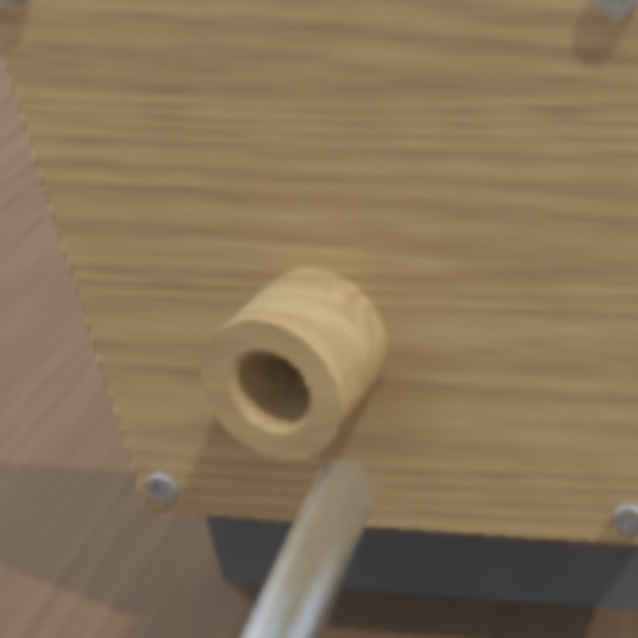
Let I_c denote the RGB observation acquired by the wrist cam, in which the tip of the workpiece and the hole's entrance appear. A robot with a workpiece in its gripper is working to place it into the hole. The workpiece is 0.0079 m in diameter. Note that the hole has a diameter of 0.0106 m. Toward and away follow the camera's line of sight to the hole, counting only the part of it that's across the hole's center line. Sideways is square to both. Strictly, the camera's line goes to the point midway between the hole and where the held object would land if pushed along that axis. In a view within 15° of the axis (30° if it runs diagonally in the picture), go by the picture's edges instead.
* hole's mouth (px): (271, 392)
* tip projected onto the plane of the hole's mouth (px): (384, 433)
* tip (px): (345, 487)
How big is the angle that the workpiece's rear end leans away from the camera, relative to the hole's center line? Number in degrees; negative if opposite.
-6
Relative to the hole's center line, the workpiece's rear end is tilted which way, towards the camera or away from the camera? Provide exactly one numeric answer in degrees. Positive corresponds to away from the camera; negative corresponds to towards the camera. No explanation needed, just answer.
-6
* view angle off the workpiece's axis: 30 deg
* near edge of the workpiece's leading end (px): (362, 467)
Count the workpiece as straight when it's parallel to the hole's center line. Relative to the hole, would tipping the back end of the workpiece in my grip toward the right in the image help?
No
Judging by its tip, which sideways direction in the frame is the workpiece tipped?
Left
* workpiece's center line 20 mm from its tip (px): (313, 564)
